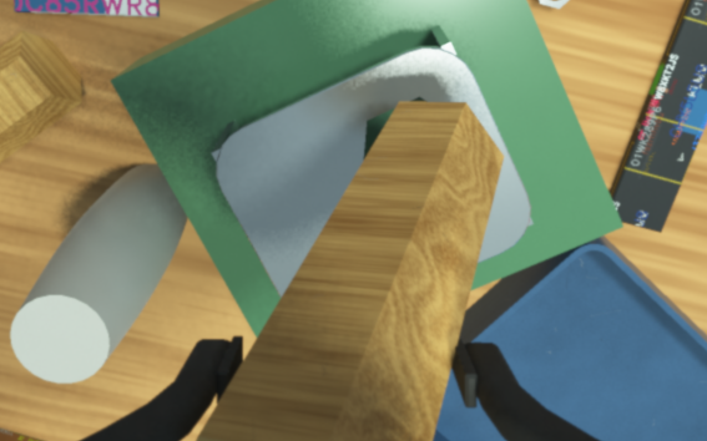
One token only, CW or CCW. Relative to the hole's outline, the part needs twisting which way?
CCW

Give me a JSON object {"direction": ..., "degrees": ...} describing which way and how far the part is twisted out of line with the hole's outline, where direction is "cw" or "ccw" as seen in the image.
{"direction": "cw", "degrees": 19.4}

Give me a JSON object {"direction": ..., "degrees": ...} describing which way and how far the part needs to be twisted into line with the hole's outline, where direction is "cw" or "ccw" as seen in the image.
{"direction": "ccw", "degrees": 19.4}

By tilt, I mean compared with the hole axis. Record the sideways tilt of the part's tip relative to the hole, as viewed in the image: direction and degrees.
Right, 18.8°

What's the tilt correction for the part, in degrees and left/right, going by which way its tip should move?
18.8° left

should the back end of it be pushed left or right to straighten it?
right

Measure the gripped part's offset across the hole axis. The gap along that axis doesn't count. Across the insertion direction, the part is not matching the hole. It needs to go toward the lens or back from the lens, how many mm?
Back from the lens, 9.5 mm.

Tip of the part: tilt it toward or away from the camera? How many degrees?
Away, 4.3°

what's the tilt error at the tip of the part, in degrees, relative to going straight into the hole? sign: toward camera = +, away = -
+4.3°

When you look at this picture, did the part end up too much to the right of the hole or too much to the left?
right
